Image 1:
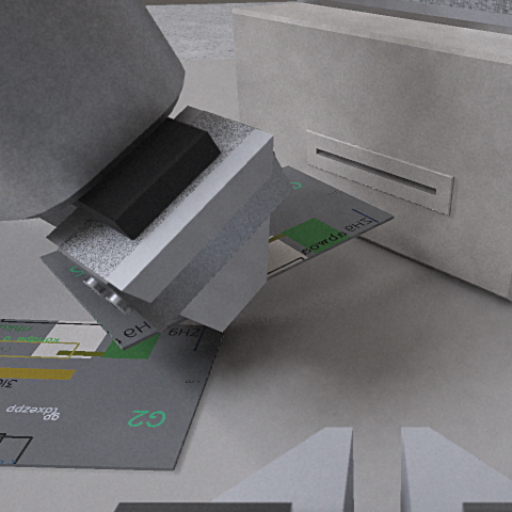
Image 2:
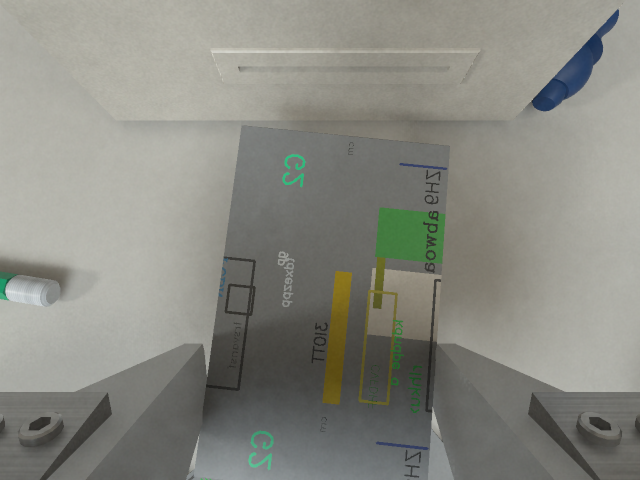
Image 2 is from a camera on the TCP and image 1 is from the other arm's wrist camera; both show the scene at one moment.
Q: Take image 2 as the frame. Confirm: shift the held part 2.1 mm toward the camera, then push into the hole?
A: No. Tilt the held part's tail end 6 degrees right and 5 degrees toward the camera, pivoting on its tip. Then make that move, and guide it straight in.

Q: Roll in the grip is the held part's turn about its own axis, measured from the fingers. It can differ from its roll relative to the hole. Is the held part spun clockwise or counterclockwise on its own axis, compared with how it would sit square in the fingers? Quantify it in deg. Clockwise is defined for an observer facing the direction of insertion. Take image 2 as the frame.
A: 0 degrees

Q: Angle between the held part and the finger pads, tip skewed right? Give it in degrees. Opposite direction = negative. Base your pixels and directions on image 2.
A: +6

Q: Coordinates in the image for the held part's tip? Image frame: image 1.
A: x=337, y=189

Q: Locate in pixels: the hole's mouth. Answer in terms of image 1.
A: x=372, y=170

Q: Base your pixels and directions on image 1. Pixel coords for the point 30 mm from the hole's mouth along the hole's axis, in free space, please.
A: x=310, y=193

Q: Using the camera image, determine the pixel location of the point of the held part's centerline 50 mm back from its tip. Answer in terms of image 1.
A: x=203, y=245

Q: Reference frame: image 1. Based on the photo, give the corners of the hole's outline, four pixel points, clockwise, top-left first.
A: x=316, y=148, x=436, y=188, x=435, y=195, x=316, y=154

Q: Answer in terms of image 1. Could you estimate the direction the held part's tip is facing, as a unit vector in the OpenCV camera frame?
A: [0.73, -0.39, 0.57]

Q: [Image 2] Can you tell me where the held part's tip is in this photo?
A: x=345, y=135

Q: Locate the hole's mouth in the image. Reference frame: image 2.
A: x=343, y=69

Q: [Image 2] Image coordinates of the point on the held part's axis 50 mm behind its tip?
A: x=325, y=331

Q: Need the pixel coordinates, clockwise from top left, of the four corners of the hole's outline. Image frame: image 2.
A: x=238, y=66, x=449, y=66, x=446, y=72, x=240, y=72

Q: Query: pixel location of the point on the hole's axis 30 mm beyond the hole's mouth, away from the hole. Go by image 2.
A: x=345, y=176

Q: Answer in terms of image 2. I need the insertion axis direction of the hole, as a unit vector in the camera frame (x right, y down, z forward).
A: [0.00, -0.98, 0.21]

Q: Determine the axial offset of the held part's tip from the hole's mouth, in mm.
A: 17.9 mm

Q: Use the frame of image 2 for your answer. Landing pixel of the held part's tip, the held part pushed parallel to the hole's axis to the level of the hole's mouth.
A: x=344, y=74

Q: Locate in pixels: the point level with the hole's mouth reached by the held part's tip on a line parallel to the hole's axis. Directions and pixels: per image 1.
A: x=372, y=176

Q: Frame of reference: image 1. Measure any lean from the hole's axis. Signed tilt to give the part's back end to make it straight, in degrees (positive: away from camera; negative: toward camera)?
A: -8°

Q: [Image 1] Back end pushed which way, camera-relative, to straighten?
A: Toward the camera.
